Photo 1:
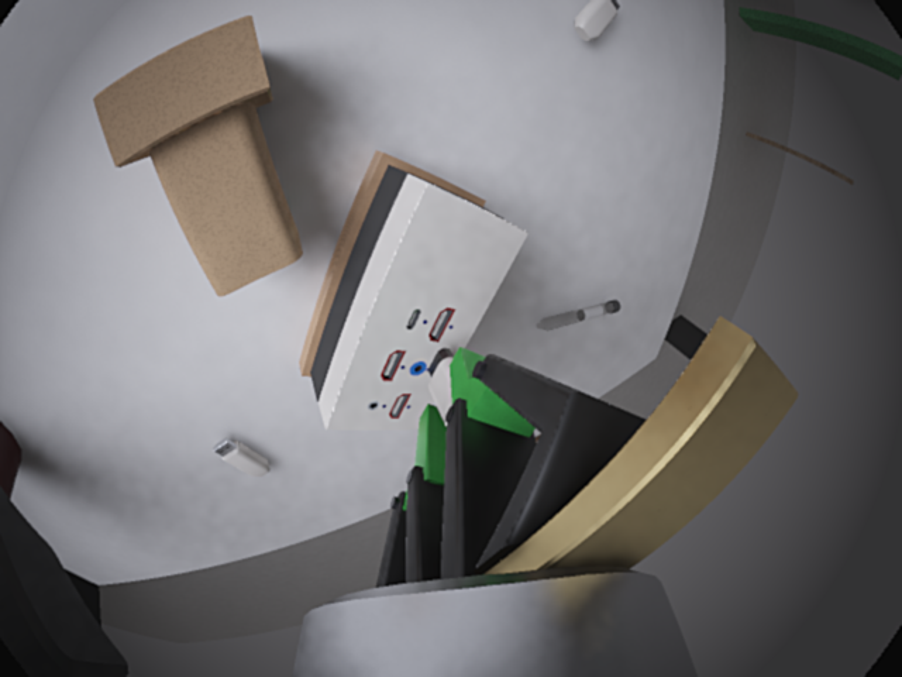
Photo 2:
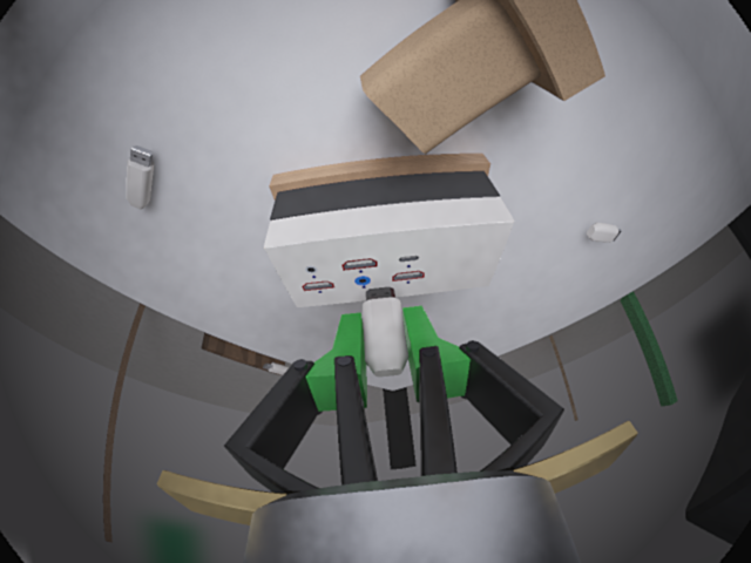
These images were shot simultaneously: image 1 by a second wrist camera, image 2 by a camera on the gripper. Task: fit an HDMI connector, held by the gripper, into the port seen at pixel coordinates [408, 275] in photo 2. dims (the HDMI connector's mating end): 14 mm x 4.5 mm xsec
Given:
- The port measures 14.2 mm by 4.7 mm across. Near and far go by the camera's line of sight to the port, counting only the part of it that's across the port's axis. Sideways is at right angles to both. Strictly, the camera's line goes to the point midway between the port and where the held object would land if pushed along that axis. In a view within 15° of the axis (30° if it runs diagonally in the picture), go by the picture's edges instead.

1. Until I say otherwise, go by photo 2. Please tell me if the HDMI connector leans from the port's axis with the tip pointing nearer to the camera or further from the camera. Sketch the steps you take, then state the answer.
Tip at (379, 290)
30 mm back along its center line: (385, 344)
If it were straight, that would be at (386, 347)
The difference has a component of 3.1 px nearer to the camera
At about 0.92 px/mm, that's 3.1 / 0.92 = 3.4 mm
Its back end leans asin(3.4 / 30) = 7° that way, so its tip points further from the camera
Answer: Further

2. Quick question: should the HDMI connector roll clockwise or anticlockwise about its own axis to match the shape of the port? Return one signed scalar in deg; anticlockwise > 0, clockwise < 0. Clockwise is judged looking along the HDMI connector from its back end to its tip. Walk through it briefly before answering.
Across its tip, its midline runs from (365, 291) to (394, 288)
Matched to the port, that would run from (365, 291) to (394, 288)
So it's rolled about 0°
Answer: 0

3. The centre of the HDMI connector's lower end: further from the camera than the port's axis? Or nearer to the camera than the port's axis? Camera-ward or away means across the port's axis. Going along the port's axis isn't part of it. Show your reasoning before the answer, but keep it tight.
Photo 2: tip at (379, 290), port at (408, 275)
Photo 1: tip at (437, 360), port at (440, 324)
Let g be the gap along the axis, d the offset away from photo 2's camera, and s the offset to the right in photo 2
s ≈ -14.7 mm
In photo 2 it looks 4.3 mm out along the axis: 0.81 g + 0.59 d + 0.04 s = 4.3
In photo 1 it looks -10.4 mm across the axis (right is positive): 0.58 d + 0.82 s = -10.4
Solving: g = 4.0 mm, d = 2.9 mm
Answer: Further

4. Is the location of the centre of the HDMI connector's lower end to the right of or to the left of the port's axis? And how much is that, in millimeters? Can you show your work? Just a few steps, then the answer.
Tip at (379, 290), port at (408, 275)
Gap along the axis ≈ 4.0 mm
Pushed straight in, it lands at (379, 283)
Its miss has a component of 30.1 px to the left
Scale that way ≈ 2.05 px/mm
Offset = 30.1 / 2.05 = 14.7 mm
Answer: Left, 14.7 mm
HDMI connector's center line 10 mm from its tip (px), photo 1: (445, 376)
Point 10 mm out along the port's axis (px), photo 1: (452, 339)
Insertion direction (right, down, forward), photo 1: [-0.44, -0.55, 0.71]
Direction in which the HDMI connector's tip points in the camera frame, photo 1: [-0.35, -0.54, 0.77]
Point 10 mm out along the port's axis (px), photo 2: (411, 292)
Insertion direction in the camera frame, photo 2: [-0.07, -0.79, 0.60]
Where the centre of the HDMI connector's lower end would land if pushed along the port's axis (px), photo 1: (433, 355)

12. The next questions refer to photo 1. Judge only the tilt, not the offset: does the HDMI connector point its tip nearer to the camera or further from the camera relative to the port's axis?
Further

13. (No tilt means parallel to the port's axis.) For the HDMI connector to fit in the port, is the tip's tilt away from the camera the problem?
Yes
